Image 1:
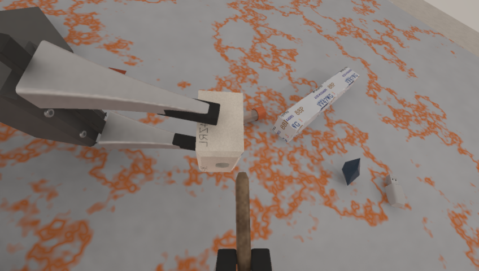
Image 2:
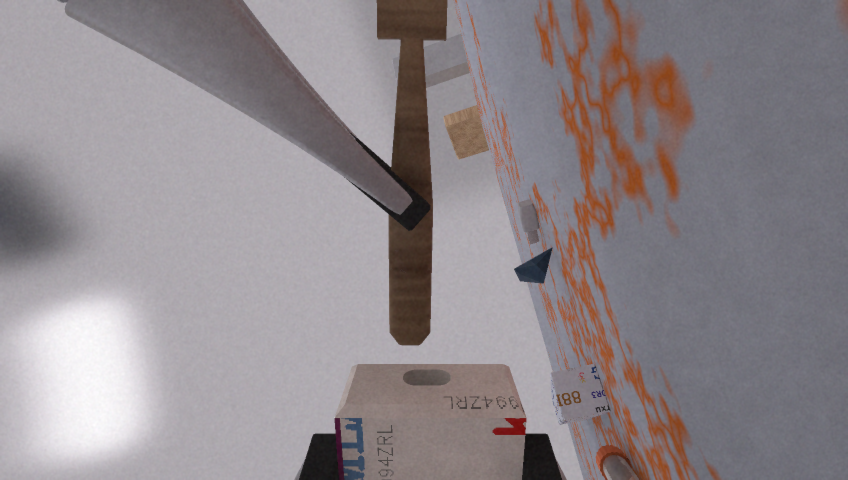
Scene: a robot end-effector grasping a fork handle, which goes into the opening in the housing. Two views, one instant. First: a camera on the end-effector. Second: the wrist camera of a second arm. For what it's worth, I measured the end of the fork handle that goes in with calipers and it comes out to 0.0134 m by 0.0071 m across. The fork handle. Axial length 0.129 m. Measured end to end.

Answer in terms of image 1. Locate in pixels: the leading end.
(241, 173)

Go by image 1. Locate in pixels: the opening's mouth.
(222, 165)

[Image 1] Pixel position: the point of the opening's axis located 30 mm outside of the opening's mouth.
(221, 216)

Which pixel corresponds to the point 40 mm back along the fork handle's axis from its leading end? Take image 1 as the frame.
(243, 246)

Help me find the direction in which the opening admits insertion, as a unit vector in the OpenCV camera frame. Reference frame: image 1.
[-0.02, -0.95, 0.31]

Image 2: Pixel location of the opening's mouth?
(426, 377)

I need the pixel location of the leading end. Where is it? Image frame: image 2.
(409, 342)

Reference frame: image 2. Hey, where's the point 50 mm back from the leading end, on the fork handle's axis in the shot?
(410, 190)

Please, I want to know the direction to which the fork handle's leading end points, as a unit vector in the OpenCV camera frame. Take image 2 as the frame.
[-0.02, 0.97, 0.26]

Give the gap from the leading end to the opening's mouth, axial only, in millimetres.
6 mm

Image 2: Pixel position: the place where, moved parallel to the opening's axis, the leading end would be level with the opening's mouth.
(410, 357)

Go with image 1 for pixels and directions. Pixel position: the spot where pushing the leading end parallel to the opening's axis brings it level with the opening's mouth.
(241, 163)

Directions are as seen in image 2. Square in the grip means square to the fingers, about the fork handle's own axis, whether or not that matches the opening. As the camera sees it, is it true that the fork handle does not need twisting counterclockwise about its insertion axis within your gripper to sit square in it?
No

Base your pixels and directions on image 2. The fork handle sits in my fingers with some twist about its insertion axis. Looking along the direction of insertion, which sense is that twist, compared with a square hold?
Clockwise

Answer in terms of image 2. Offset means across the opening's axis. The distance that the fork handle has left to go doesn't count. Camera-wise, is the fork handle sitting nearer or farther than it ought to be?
farther

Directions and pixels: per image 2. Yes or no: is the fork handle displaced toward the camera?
No

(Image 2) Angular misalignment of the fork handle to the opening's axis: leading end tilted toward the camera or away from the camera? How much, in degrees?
0°

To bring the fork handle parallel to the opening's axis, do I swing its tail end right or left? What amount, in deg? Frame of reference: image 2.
left, 1°

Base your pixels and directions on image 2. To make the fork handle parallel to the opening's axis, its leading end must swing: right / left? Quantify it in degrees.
right, 1°
